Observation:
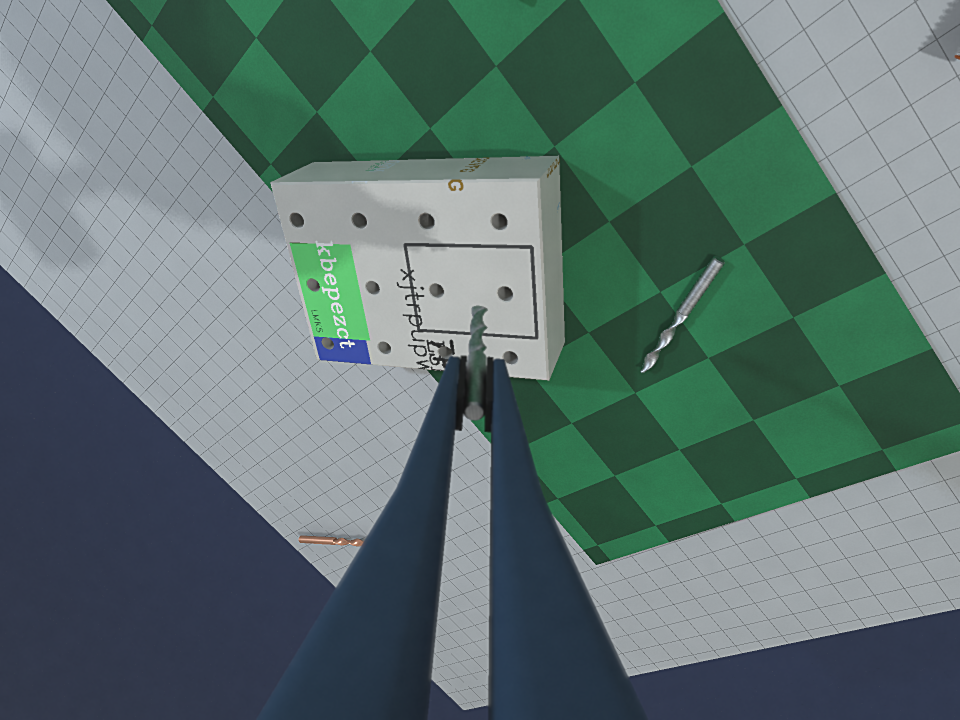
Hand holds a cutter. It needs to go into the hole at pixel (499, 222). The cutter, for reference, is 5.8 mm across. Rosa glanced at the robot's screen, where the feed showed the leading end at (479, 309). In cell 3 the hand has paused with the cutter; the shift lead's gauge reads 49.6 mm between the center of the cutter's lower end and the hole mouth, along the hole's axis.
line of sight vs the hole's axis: 25°
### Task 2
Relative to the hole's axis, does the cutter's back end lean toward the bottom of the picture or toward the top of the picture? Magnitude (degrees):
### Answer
up, 3°
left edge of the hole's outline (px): (491, 221)
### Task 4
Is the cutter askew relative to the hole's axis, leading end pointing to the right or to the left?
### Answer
left
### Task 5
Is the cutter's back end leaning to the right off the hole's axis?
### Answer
yes
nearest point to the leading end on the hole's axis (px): (458, 269)
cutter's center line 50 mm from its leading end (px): (475, 381)
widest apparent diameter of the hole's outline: 17 px
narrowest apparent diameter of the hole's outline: 16 px
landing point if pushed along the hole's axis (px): (516, 256)
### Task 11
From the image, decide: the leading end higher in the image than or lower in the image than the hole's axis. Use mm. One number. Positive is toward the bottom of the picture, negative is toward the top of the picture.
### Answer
+14.1
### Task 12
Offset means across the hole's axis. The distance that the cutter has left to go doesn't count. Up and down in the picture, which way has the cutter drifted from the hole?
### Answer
Down
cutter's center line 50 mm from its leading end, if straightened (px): (425, 385)
